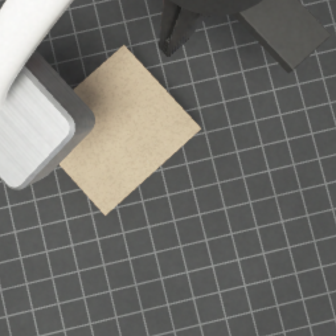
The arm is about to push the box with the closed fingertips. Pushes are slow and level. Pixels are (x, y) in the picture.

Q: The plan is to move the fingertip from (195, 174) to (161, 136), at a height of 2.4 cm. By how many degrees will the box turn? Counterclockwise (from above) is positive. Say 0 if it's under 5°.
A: 8
